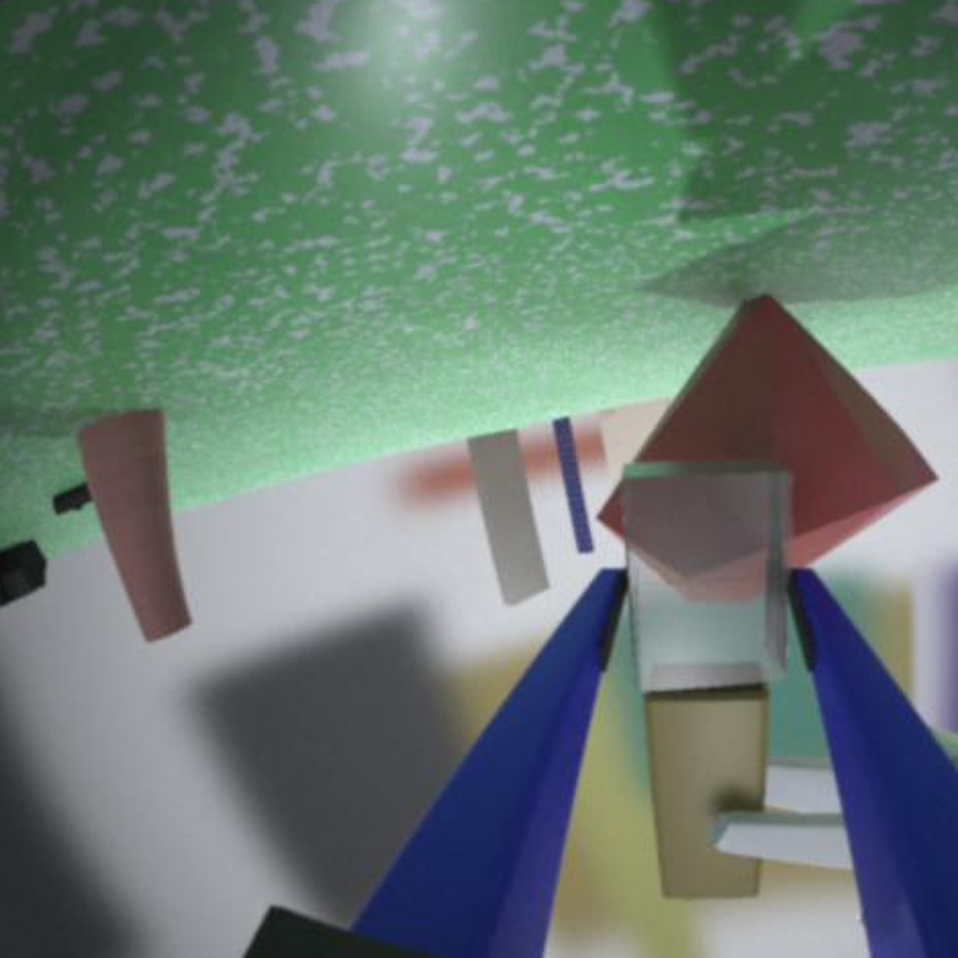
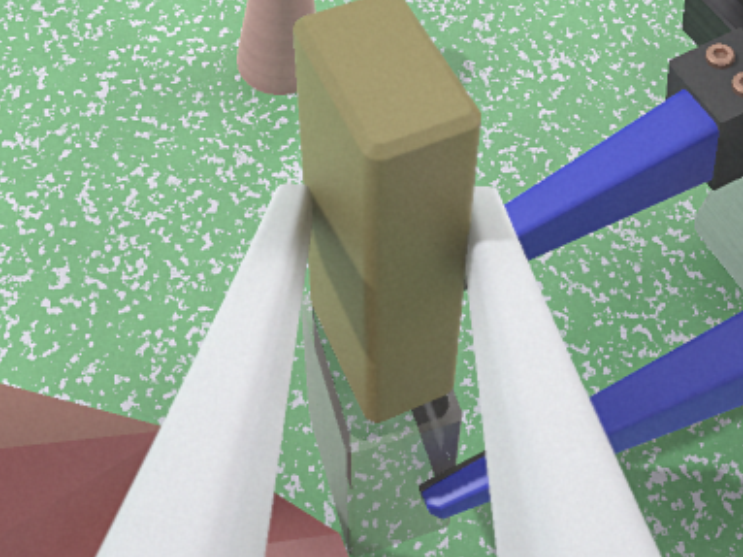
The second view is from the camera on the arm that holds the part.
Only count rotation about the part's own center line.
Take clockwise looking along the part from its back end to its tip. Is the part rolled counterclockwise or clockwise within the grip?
counterclockwise
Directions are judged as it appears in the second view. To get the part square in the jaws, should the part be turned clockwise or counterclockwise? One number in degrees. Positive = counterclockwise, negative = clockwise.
-25
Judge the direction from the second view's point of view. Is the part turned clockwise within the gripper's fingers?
no
